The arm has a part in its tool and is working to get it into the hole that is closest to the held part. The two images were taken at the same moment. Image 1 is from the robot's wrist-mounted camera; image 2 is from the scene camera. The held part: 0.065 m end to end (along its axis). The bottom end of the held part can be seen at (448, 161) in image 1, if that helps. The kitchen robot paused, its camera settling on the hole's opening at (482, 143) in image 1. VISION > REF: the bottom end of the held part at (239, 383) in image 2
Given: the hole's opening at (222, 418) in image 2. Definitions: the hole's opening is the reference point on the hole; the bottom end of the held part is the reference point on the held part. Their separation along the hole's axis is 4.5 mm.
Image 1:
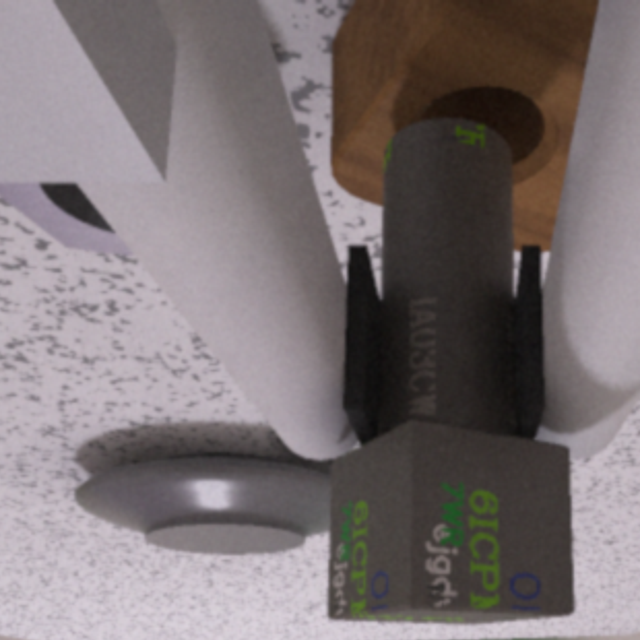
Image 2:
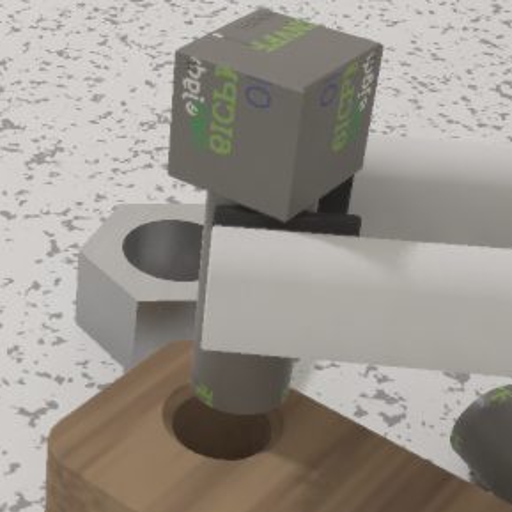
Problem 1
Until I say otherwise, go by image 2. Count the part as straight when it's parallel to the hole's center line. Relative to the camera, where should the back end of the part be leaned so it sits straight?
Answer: Toward the camera
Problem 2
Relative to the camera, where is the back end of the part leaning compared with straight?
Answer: Away from the camera
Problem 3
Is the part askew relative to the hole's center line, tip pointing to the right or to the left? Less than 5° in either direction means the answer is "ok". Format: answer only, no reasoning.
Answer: ok
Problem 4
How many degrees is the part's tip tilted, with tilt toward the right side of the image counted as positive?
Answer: 2°
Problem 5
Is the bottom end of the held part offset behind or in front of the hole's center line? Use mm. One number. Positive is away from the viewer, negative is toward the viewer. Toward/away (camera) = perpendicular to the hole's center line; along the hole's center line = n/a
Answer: +5
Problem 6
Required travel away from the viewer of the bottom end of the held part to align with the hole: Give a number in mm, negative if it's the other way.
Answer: -5
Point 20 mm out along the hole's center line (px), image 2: (237, 332)
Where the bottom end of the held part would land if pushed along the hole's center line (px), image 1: (447, 134)
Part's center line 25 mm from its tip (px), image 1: (447, 323)
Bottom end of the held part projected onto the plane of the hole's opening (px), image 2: (236, 401)
